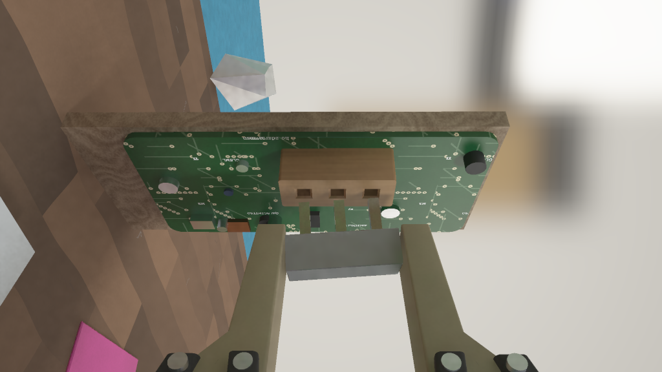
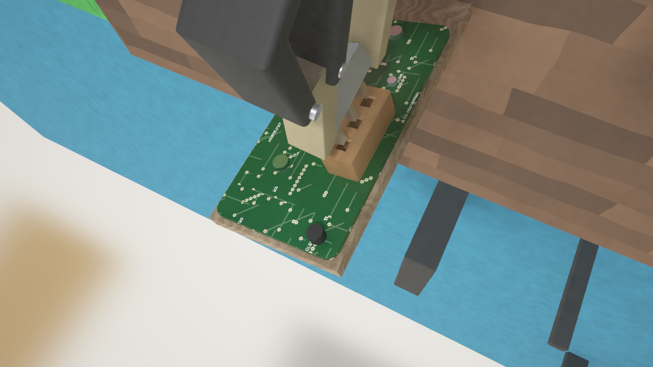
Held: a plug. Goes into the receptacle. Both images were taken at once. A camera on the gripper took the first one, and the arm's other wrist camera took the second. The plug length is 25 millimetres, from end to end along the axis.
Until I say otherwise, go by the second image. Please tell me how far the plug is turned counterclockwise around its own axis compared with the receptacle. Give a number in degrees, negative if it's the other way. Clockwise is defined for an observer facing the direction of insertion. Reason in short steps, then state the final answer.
Across its leading end, its midline runs from [340, 144] to [367, 91]
Matched to the receptacle, that would run from [340, 144] to [367, 91]
So it's rolled about 0°
=> 0
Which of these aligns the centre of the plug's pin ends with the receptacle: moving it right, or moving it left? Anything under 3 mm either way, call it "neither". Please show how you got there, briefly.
Leading end at [353, 117], receptacle at [354, 122]
Gap along the axis ≈ 4.1 mm
Pushed straight in, it lands at [356, 123]
Its miss has a component of 0.8 px right
Scale that way ≈ 2.33 px/mm
Offset = 0.8 / 2.33 = 0.3 mm
=> neither
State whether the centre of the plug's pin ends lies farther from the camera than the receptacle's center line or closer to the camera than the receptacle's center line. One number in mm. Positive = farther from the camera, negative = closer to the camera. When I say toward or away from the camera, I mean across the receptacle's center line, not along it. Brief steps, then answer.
The second image: leading end at [353, 117], receptacle at [354, 122]
The first image: leading end at [338, 202], receptacle at [337, 193]
Let g be the gap along the axis, d the offset away from the second image's camera, and s the offset to the right in the second image
s ≈ 0.3 mm
In the second image it looks 2.0 mm out along the axis: 0.65 g + 0.76 d = 2.0
In the first image it looks 0.5 mm across the axis (right is positive): -0.74 d - 0.68 s = 0.5
Solving: g = 4.2 mm, d = -1.0 mm
=> -1.0
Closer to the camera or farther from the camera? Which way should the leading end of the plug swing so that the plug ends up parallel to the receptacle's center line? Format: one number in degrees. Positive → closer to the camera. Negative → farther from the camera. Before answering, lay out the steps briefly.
Leading end at [353, 117]
10 mm back along its center line: [343, 103]
If it were straight, that would be at [348, 102]
The difference has a component of 1.2 px farther from the camera
At about 1.81 px/mm, that's 1.2 / 1.81 = 0.7 mm
Its tail end leans asin(0.7 / 10) = 4° that way, so its leading end points closer to the camera
=> -4
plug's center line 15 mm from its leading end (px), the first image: [341, 243]
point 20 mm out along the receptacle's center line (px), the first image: [337, 243]
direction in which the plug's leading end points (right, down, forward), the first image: [-0.07, -0.90, 0.43]
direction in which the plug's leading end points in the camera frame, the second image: [0.46, 0.48, 0.75]
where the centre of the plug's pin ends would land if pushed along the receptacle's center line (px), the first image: [338, 192]
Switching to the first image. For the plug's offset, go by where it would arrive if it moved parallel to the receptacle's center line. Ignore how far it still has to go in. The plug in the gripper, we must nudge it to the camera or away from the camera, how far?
Away from the camera, 0.9 mm.
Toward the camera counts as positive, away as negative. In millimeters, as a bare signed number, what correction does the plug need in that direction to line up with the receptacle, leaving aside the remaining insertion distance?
-0.9
